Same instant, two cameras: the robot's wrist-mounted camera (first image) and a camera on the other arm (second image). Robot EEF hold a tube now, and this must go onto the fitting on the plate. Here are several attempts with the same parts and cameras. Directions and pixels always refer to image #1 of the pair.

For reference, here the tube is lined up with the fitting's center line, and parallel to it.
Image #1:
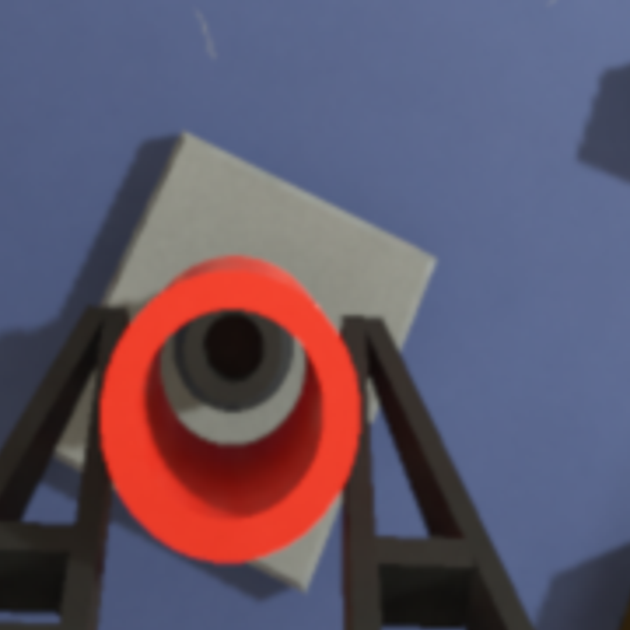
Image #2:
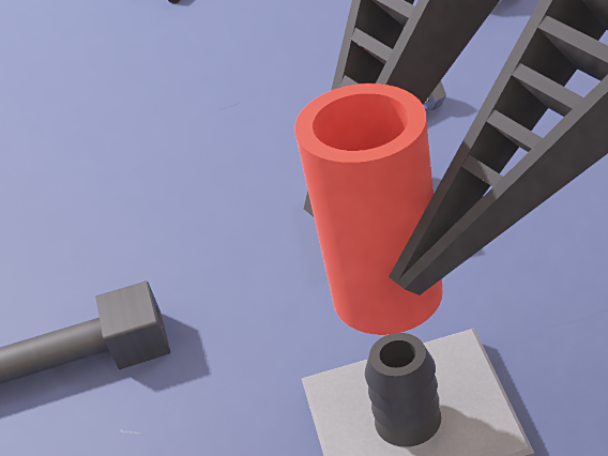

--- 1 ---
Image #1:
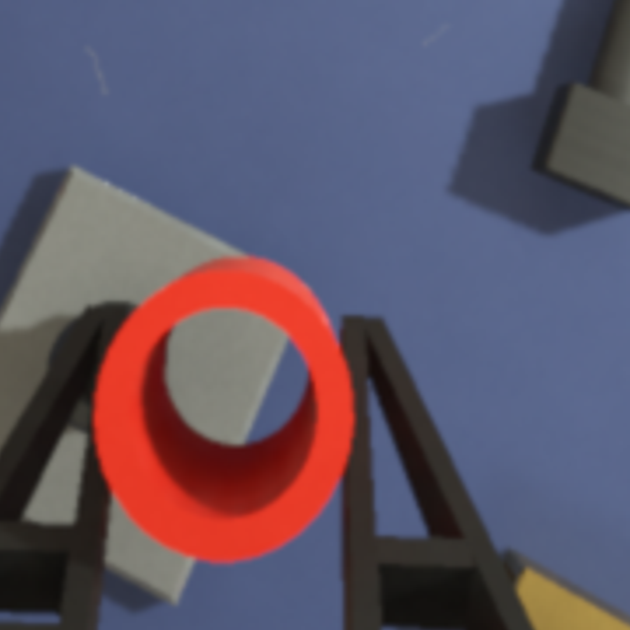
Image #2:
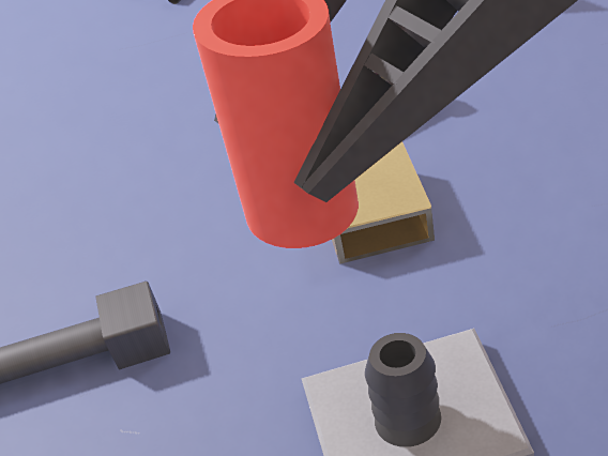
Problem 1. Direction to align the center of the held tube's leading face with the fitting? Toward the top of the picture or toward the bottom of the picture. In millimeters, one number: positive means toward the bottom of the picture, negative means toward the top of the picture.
+3.8
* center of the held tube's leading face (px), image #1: (237, 362)
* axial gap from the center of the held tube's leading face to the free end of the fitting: 27.6 mm

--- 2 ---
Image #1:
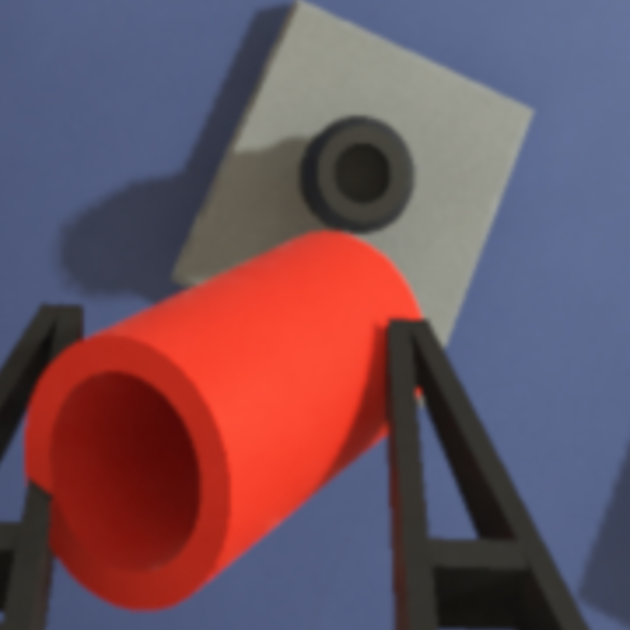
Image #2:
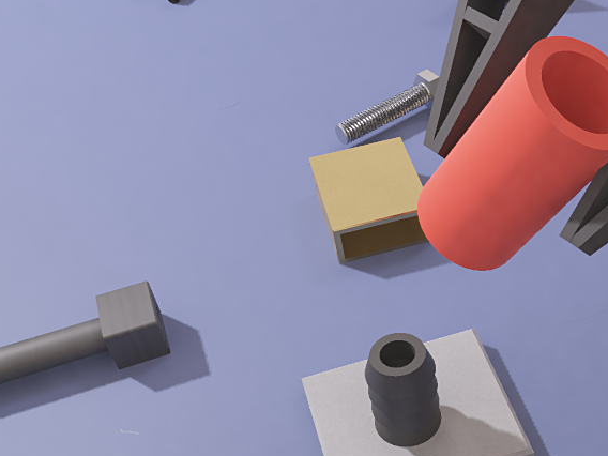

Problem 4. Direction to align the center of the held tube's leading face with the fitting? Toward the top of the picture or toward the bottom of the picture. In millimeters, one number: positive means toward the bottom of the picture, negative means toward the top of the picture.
-14.9
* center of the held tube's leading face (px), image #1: (337, 334)
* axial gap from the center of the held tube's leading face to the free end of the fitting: 25.0 mm

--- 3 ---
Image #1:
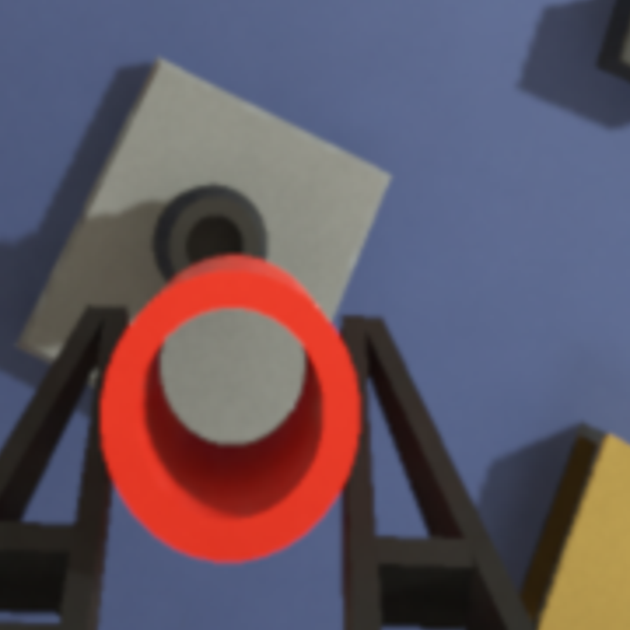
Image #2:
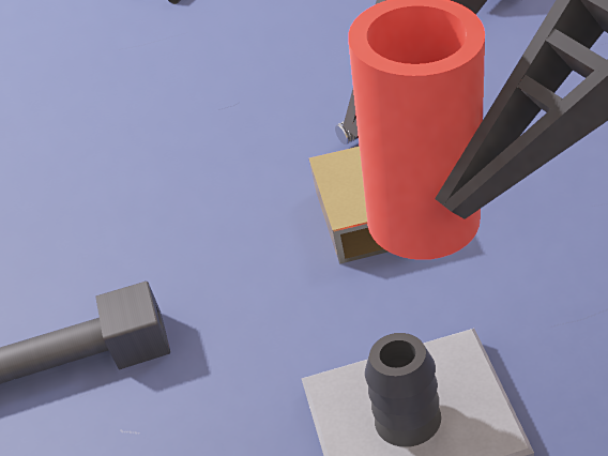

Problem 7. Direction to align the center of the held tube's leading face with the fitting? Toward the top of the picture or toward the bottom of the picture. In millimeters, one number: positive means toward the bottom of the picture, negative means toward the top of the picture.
-9.6
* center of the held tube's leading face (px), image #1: (232, 362)
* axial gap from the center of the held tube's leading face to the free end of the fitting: 25.8 mm
